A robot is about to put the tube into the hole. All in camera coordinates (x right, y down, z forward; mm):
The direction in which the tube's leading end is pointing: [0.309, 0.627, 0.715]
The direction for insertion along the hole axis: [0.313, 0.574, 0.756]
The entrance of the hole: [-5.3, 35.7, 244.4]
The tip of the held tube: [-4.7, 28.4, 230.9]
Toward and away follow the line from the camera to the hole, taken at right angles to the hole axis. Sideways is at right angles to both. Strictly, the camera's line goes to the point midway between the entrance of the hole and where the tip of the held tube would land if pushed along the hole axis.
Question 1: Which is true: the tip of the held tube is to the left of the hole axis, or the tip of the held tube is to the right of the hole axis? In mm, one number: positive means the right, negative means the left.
3.4

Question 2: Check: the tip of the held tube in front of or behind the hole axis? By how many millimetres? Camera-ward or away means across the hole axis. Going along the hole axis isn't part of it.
In front, 4.7 mm

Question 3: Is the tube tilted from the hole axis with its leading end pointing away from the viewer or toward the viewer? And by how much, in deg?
Toward, 3°
